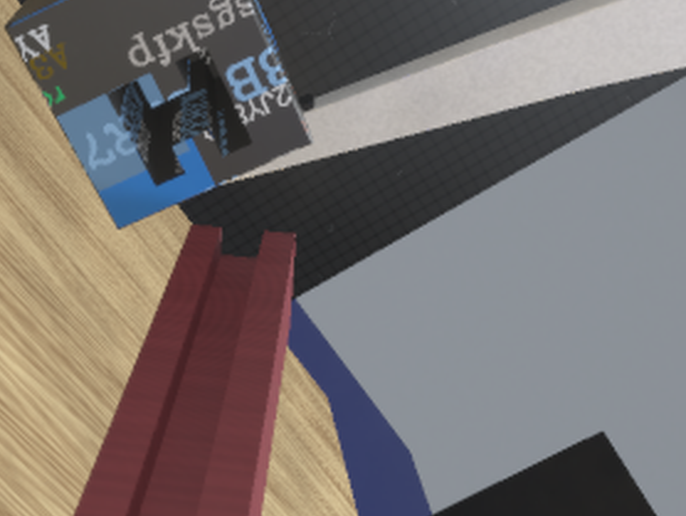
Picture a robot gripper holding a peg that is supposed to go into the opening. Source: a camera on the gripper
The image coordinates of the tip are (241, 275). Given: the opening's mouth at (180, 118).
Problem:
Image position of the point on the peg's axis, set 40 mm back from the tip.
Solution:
(189, 474)
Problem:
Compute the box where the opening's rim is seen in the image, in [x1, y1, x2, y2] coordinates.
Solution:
[111, 49, 248, 184]
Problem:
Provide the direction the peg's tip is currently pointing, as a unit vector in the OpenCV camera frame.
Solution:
[0.16, -0.40, 0.90]
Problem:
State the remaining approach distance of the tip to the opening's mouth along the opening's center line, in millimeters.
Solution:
3.0 mm
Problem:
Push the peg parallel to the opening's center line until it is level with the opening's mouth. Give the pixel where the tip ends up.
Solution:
(240, 265)
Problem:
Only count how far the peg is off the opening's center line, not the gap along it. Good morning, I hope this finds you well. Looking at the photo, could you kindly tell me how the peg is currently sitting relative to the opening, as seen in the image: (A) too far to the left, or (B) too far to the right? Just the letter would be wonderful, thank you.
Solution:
B
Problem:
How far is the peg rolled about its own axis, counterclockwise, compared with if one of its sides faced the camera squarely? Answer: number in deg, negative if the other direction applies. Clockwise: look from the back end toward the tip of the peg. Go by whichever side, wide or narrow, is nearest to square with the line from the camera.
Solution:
11
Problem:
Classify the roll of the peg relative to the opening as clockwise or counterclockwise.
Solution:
Clockwise
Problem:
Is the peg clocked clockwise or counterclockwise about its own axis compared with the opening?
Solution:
Clockwise
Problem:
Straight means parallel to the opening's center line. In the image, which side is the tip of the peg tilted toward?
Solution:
Right
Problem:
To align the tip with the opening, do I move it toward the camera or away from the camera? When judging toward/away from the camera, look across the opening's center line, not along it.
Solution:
Toward
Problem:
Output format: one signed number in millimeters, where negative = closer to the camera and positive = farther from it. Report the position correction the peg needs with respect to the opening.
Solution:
-21.9
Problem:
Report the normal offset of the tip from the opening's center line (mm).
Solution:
23.0 mm
